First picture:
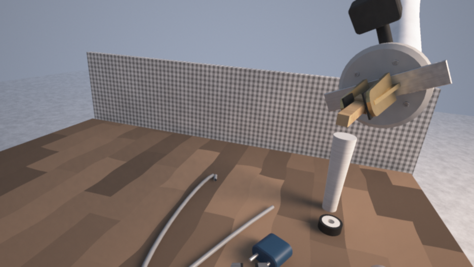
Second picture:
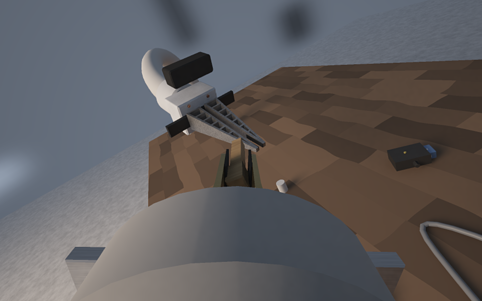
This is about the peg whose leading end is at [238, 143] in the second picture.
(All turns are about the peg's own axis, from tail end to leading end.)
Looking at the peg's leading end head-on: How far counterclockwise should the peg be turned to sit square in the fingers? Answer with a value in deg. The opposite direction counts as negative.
25.9

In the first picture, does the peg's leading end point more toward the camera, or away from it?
Toward

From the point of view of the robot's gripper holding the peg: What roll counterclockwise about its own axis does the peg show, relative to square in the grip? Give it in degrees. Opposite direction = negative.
25.9
